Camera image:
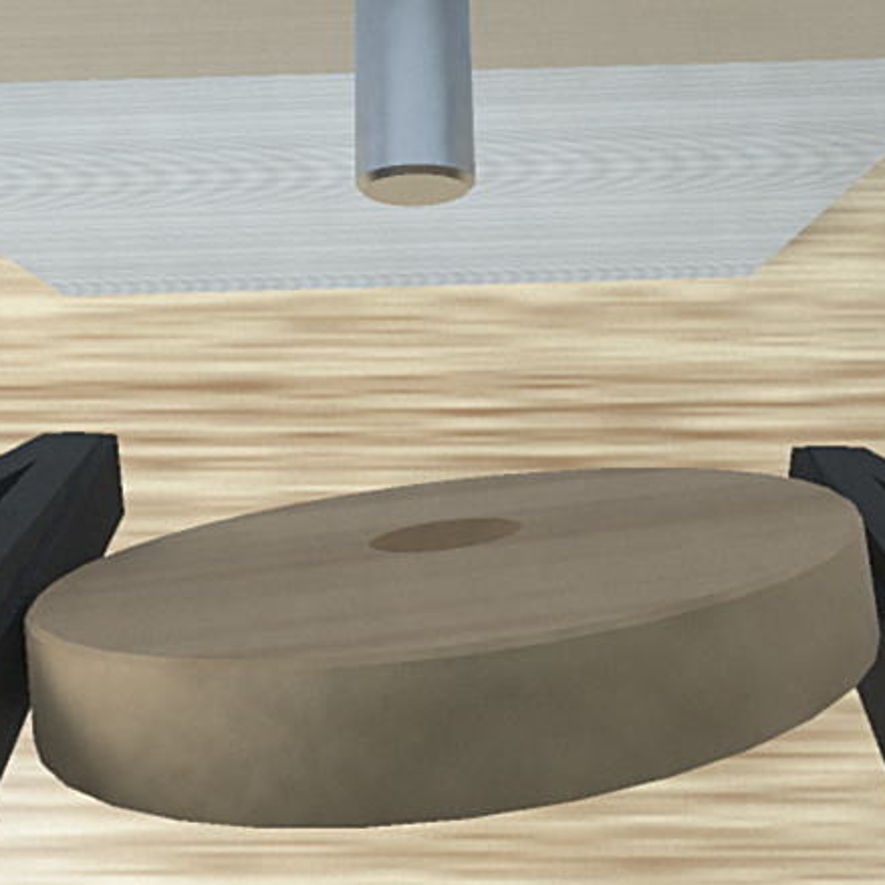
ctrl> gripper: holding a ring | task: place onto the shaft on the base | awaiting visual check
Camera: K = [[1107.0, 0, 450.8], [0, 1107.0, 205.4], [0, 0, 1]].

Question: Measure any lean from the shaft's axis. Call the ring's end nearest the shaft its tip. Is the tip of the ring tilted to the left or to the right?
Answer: The tip is tilted to the left.

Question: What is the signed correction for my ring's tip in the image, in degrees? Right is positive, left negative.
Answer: 5.1°

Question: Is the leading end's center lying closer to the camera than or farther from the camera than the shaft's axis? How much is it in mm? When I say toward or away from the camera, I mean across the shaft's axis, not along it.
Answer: Farther, 0.2 mm

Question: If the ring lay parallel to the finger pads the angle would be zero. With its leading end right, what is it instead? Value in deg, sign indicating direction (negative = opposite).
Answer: -7.5

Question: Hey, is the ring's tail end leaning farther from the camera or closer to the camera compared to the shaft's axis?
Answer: Farther

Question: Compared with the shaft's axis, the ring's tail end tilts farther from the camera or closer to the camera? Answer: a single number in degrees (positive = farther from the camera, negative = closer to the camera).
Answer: 10.6

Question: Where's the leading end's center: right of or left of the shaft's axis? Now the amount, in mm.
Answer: Right, 1.3 mm

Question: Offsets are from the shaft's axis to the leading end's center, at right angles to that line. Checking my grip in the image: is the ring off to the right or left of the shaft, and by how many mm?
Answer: Right, 1.3 mm
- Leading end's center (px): [445, 534]
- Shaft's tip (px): [415, 191]
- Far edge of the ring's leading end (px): [436, 480]
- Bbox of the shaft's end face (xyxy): [362, 174, 467, 206]
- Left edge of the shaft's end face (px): [362, 192]
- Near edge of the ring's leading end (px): [464, 645]
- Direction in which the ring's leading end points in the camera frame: [-0.11, -0.99, 0.11]
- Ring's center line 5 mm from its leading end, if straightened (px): [448, 632]
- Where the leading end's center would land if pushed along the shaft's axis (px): [437, 191]
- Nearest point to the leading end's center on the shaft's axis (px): [422, 534]
